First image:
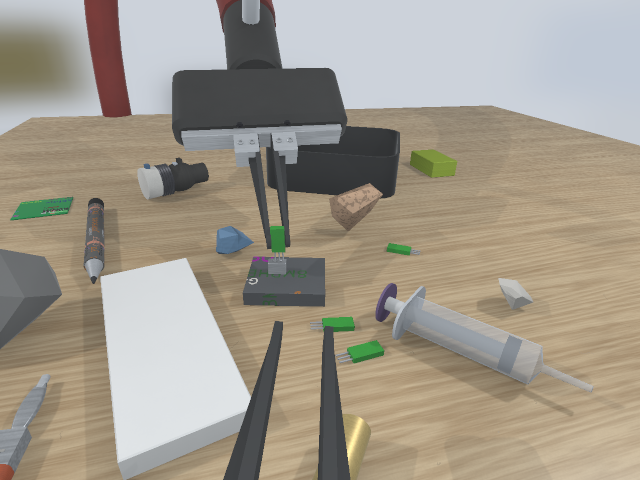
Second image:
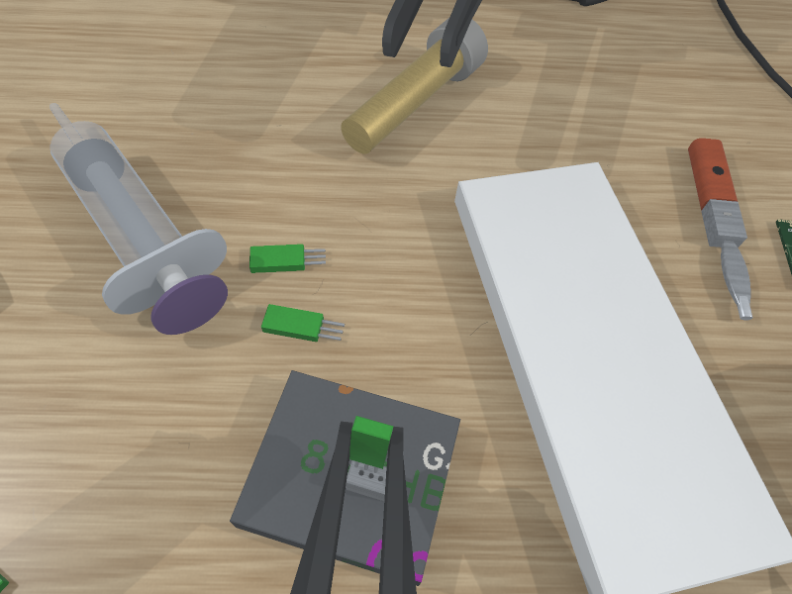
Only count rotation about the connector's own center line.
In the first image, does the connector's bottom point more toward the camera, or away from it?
away

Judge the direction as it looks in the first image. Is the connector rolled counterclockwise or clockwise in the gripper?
clockwise

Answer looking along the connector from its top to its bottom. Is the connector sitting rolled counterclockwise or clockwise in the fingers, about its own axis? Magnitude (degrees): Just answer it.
clockwise, 10°

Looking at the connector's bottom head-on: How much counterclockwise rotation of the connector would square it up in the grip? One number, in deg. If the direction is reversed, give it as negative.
-10

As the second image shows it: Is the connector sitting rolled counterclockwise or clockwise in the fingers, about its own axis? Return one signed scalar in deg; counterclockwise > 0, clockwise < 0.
-10
